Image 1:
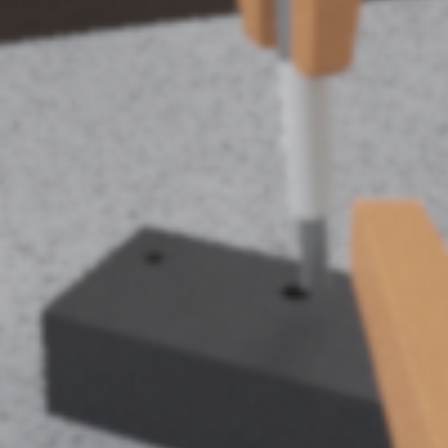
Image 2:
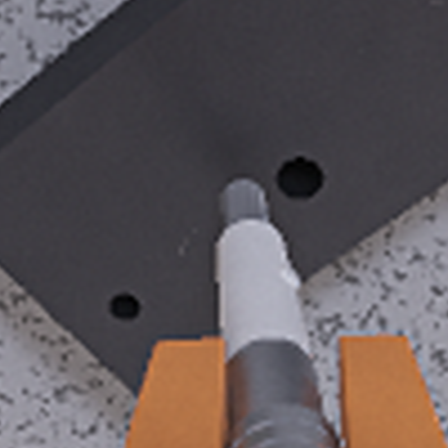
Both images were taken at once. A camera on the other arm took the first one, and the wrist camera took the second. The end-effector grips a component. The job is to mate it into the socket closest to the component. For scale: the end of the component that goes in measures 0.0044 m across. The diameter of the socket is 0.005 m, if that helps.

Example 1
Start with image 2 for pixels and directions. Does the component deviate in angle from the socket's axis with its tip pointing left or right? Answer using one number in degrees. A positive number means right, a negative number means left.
-4.2
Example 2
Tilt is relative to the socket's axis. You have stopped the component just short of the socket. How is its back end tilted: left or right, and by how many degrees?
Right, 4.2°
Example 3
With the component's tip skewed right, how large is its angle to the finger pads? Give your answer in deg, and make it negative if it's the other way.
-4.2
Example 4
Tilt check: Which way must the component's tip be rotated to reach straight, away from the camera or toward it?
The tip must be rotated 2.9° toward the camera.
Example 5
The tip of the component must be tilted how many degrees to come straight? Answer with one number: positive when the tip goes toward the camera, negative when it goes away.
+2.9°
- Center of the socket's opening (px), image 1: (295,292)
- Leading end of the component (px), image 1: (315,284)
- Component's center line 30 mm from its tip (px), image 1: (306,95)
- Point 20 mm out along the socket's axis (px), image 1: (300,175)
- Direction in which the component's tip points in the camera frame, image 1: [0.10, 0.90, 0.43]
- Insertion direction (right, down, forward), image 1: [0.02, 0.88, 0.47]
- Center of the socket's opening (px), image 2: (300,179)
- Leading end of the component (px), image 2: (242,198)
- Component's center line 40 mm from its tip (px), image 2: (274,404)
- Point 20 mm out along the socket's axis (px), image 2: (305,272)
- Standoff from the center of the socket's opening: 4 mm
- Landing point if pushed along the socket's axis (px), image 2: (243,180)
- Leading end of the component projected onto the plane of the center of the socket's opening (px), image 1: (314,310)
